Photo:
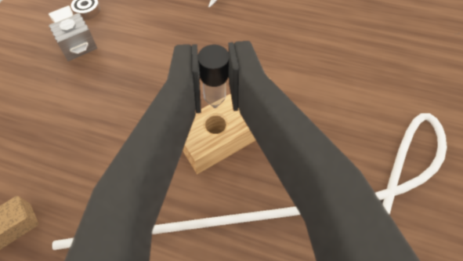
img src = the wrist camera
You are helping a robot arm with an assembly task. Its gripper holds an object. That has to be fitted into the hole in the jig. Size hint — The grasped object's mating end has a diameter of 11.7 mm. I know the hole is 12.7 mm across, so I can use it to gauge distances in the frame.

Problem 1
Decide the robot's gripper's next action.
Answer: It's lined up and straight, so push it straight in.

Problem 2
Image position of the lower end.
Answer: [215, 106]

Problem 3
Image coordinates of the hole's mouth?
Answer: [215, 123]

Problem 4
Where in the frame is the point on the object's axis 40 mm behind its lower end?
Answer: [213, 58]

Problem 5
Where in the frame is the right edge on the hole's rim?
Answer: [226, 123]

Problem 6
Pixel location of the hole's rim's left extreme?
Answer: [204, 123]

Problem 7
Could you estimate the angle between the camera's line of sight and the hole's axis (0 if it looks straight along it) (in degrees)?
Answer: 29 degrees

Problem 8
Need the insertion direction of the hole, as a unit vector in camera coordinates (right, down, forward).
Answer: [0.02, 0.56, 0.83]

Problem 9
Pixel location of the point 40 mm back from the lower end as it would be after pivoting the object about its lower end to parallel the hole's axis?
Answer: [213, 58]

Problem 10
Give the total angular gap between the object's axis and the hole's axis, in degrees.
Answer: 0 degrees
